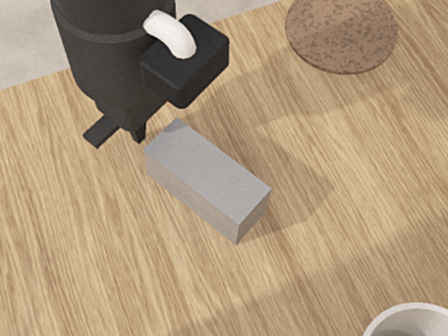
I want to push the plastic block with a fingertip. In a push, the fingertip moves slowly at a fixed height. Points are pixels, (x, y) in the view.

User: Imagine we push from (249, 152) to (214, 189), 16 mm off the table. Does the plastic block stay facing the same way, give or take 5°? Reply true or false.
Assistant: false
